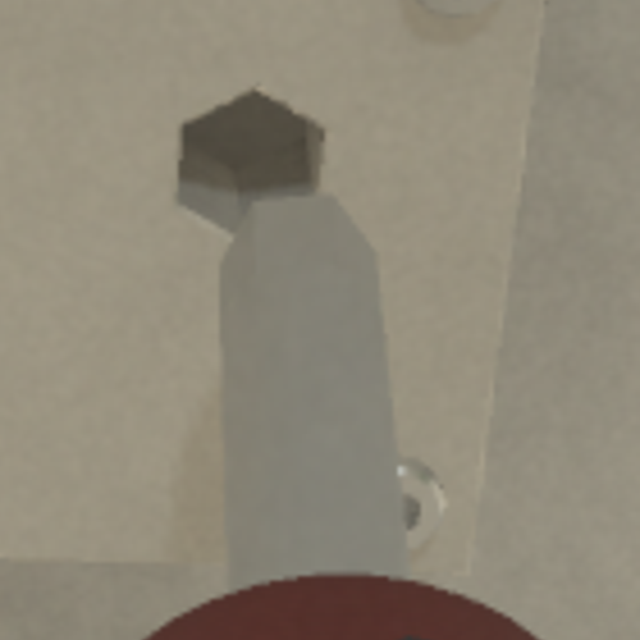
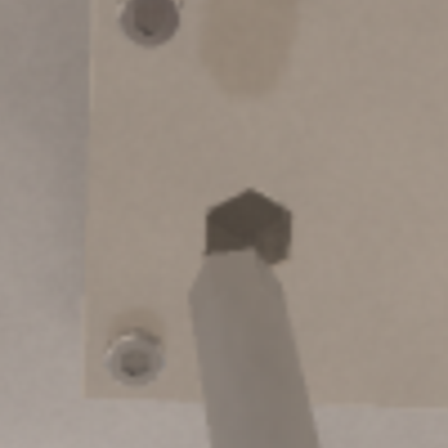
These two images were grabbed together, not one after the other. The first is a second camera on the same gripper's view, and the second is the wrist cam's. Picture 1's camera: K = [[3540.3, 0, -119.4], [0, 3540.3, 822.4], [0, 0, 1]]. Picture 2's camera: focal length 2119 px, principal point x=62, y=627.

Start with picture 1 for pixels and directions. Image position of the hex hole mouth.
x=250, y=169
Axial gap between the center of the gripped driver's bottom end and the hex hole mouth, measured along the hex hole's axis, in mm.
12.1 mm
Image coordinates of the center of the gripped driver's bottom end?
x=296, y=255
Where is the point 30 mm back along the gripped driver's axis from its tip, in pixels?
x=314, y=513
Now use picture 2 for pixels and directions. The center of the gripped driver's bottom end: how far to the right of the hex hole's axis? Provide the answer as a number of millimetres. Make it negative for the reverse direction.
-1.9
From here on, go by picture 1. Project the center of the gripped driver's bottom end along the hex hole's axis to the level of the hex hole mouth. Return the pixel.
x=282, y=167
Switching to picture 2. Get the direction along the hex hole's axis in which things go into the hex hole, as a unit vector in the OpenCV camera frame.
[0.03, -0.55, 0.84]
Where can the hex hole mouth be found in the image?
x=248, y=235
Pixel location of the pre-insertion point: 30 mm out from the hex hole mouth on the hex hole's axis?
x=264, y=369
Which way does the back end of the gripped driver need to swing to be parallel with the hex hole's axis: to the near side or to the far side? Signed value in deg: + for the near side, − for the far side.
1
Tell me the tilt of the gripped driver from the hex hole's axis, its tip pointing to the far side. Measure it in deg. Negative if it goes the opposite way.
-1
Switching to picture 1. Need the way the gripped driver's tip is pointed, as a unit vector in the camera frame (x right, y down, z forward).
[0.07, -0.56, 0.82]
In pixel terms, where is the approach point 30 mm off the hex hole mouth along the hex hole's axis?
x=283, y=404
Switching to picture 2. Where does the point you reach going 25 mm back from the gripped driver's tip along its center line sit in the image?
x=257, y=408
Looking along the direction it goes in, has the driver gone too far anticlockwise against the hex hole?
No
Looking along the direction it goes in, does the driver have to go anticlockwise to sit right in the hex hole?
Yes
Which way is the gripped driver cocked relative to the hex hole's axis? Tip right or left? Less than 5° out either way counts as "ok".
ok
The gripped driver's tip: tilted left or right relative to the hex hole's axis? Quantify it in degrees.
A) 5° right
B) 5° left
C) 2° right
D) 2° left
D
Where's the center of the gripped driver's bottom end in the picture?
x=233, y=286
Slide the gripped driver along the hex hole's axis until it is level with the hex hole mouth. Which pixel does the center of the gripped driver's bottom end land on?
x=229, y=236
